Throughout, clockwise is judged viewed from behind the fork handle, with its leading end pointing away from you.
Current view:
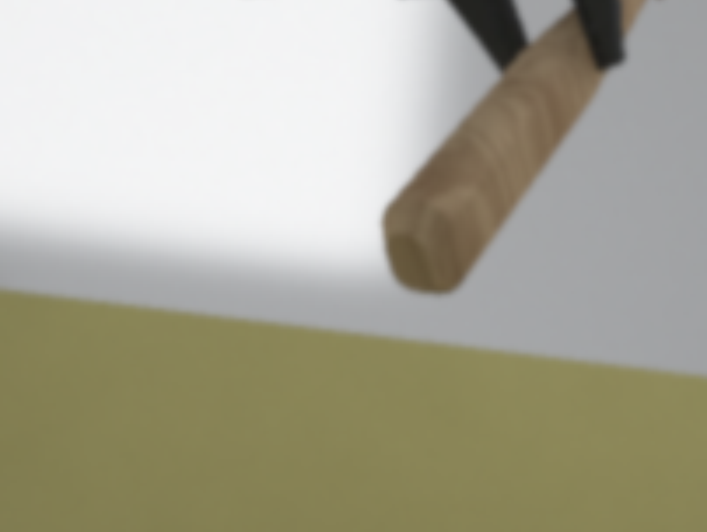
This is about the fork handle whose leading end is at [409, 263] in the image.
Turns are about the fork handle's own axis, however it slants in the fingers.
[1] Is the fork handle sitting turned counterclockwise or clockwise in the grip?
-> Counterclockwise
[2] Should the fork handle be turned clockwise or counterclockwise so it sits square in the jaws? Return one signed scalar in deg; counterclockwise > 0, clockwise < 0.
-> -17
